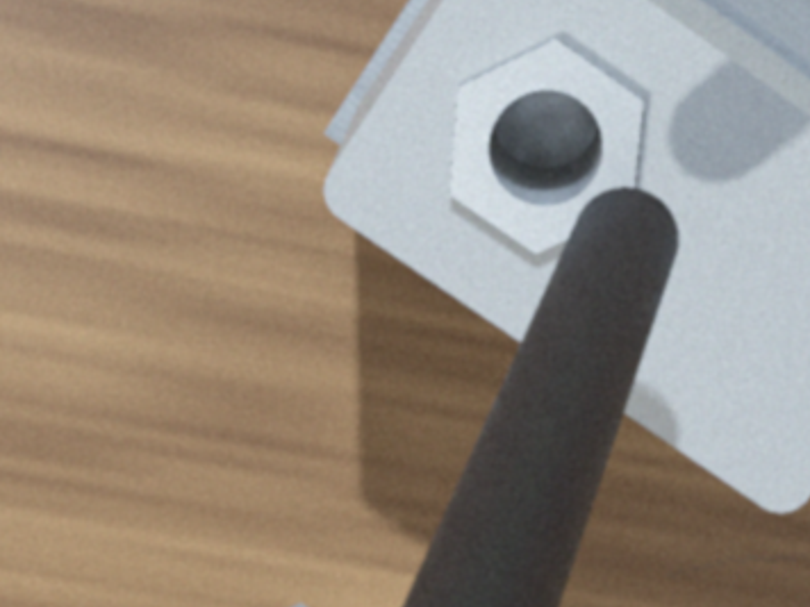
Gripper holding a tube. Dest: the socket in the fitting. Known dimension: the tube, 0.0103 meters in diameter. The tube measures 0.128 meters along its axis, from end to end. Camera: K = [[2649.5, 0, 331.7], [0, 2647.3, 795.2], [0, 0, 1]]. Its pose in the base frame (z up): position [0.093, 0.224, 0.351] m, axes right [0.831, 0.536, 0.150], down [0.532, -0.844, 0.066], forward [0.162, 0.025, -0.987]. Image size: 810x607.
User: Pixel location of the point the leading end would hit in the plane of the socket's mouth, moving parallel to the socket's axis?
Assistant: [622, 209]
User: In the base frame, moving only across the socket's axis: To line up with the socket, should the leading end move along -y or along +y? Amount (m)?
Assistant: +y, 0.001 m
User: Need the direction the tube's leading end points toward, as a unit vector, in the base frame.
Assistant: [0.06, 0.55, -0.83]
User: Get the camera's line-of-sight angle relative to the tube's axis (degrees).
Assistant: 19°
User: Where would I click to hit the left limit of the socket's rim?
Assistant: [488, 147]
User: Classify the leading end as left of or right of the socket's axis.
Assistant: right
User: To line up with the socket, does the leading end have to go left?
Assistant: yes
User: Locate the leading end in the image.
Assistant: [625, 239]
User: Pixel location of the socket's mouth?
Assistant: [545, 148]
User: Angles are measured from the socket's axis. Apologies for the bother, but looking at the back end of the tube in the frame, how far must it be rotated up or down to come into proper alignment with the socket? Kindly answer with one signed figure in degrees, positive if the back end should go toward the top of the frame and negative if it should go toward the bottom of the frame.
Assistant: +6°
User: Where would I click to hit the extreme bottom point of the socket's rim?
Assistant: [543, 205]
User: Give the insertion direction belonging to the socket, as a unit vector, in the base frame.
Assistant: [0.00, 0.40, -0.92]
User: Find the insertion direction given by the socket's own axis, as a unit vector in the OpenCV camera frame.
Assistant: [0.08, -0.40, 0.91]
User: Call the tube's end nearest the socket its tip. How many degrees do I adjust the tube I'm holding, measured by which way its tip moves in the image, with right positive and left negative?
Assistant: -8°
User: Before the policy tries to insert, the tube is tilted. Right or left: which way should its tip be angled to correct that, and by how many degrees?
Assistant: Left, 8 degrees
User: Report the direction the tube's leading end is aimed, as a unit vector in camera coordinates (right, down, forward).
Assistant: [0.22, -0.49, 0.84]
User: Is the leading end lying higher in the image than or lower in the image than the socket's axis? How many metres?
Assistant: lower, 0.006 m
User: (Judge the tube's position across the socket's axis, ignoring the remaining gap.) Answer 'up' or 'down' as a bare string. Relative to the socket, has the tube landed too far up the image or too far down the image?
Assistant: down
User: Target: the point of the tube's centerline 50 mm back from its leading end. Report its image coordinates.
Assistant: [549, 433]
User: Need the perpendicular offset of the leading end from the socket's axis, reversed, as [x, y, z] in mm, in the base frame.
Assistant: [-10.0, 0.6, 0.3]
